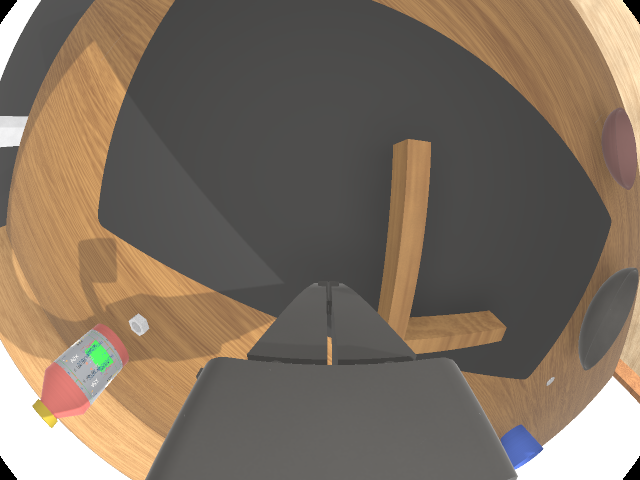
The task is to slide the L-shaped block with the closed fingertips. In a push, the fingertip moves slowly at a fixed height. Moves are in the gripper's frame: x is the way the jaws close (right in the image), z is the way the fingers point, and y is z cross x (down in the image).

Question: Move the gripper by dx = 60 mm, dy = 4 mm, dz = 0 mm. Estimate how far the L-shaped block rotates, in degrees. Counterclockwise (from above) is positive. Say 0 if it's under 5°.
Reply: 0
